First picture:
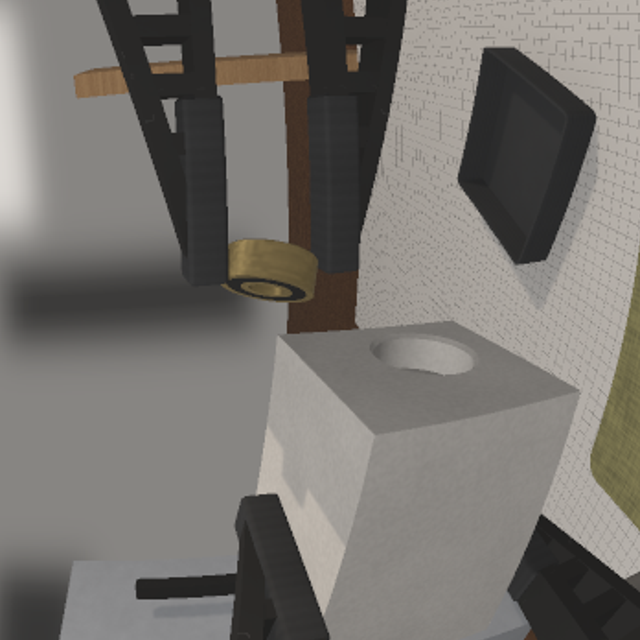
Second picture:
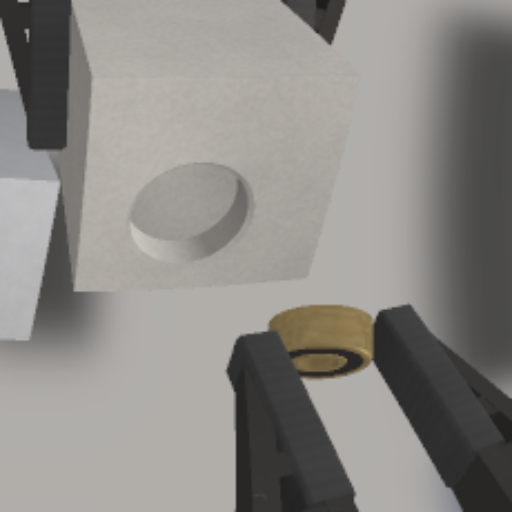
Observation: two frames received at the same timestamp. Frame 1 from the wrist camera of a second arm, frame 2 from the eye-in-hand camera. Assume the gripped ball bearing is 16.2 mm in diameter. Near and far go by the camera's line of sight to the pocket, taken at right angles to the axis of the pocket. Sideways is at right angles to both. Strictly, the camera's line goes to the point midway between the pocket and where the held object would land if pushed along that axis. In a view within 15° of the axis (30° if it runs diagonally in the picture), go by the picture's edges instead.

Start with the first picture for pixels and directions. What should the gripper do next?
Tilt the gripped ball bearing's tail end 29 deg closer to the camera, pivoting on its leading end. Move the gripped ball bearing 27 mm right and 5 mm closer to the camera. Then push it straight in.
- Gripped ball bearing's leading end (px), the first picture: (266,289)
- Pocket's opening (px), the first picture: (424,352)
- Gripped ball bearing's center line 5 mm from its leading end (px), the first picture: (270,261)
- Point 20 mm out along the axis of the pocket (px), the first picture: (440,223)
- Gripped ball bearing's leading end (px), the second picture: (320,325)
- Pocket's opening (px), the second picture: (191,219)
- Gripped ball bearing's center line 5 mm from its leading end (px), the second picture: (318,356)
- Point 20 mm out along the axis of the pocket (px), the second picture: (228,319)
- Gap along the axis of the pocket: 6 mm
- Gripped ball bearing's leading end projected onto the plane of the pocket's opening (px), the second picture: (306,297)
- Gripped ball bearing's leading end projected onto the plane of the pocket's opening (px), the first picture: (263,326)

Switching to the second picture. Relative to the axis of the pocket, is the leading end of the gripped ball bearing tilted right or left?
Right

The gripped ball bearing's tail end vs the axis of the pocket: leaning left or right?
Left
